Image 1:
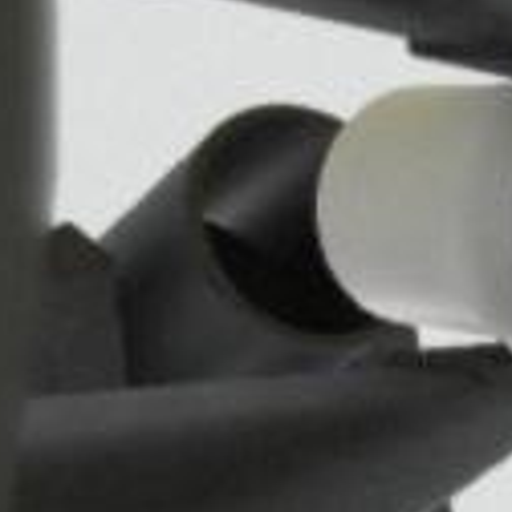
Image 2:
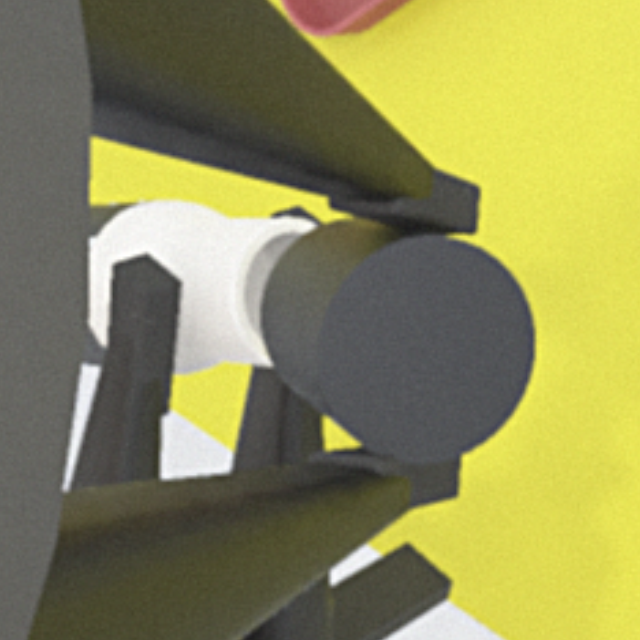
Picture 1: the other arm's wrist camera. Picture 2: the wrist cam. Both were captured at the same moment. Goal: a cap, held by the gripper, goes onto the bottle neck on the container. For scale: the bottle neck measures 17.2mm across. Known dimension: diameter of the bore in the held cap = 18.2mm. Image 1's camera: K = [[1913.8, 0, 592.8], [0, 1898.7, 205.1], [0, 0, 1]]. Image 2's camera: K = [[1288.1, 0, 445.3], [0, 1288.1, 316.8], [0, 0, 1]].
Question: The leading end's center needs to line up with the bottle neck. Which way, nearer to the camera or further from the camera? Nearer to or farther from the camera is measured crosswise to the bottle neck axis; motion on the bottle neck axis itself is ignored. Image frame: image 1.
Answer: Further

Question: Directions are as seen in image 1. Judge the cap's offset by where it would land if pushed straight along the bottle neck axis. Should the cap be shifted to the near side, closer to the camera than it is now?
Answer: No

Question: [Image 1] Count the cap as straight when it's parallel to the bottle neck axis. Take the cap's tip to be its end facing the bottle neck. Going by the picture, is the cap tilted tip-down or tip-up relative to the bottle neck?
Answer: tip-up

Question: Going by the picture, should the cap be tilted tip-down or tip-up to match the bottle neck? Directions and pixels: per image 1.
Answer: tip-down
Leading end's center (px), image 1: [312, 224]
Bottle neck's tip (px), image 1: [419, 204]
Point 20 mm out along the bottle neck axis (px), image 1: [281, 194]
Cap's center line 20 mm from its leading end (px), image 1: [199, 314]
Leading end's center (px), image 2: [355, 313]
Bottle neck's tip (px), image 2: [293, 293]
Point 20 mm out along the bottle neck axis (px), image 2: [414, 297]
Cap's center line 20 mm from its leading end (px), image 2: [415, 343]
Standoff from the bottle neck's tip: 13 mm
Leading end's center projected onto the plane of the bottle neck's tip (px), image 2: [282, 309]
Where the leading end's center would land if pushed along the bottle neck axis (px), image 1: [401, 232]
